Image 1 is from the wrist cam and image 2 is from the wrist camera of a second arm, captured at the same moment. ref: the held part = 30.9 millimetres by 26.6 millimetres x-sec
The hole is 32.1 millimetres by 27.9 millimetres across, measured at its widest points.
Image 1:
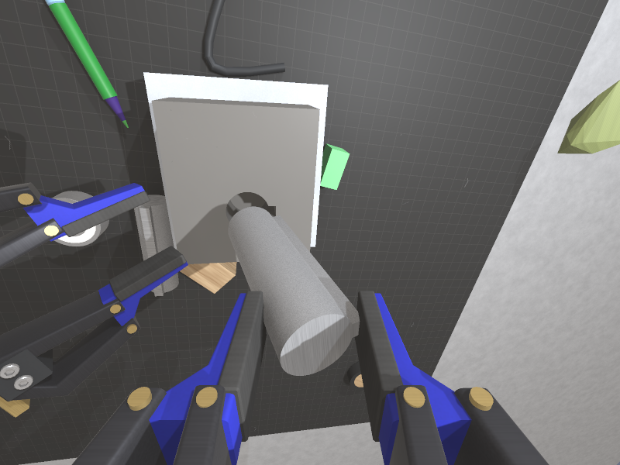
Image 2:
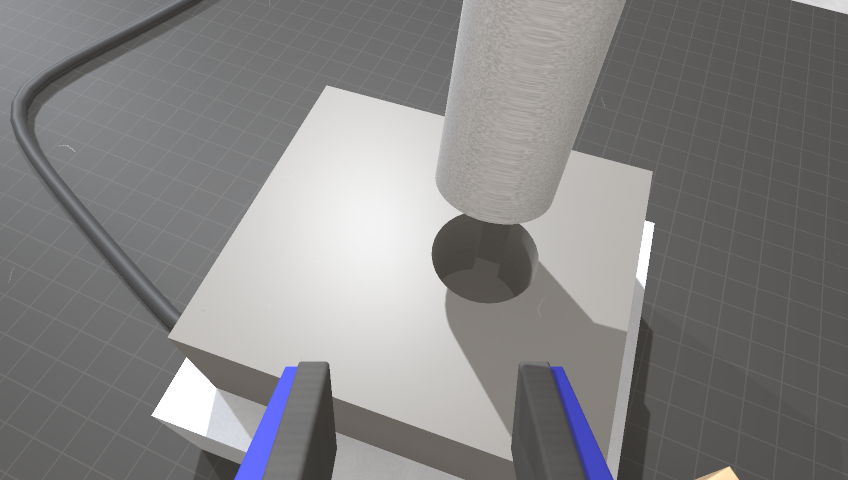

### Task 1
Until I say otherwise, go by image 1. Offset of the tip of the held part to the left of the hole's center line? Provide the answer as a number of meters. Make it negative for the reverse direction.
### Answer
-0.002
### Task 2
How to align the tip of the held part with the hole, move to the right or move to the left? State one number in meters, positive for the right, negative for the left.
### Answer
-0.002
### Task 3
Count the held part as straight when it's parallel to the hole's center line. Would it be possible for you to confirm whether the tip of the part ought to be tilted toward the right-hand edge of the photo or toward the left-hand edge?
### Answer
It ought to be tilted toward the right-hand edge.
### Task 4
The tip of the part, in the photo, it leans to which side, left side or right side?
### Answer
left
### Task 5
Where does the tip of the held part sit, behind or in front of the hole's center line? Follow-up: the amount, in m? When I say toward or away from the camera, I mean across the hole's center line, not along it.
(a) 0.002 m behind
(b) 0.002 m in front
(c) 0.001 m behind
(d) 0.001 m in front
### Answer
b
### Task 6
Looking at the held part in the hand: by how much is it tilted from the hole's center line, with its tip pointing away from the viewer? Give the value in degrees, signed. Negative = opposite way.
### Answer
0
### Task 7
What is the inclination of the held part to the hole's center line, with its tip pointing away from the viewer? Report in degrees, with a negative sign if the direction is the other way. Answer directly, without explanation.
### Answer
0
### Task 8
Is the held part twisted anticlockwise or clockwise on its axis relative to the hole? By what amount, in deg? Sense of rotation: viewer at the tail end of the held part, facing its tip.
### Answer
anticlockwise, 8°
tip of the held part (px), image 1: (251, 228)
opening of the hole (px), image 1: (247, 212)
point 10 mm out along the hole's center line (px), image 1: (247, 218)
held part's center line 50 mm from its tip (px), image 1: (280, 279)
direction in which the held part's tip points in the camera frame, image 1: [-0.41, -0.44, 0.80]
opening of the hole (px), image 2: (485, 254)
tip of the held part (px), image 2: (494, 183)
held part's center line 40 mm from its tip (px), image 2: (541, 2)
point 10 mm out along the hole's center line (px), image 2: (489, 234)
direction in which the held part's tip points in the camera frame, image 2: [-0.11, 0.70, 0.70]
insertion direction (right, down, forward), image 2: [-0.02, 0.53, 0.85]
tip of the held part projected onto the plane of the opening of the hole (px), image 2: (481, 245)
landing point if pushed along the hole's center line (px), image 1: (251, 209)
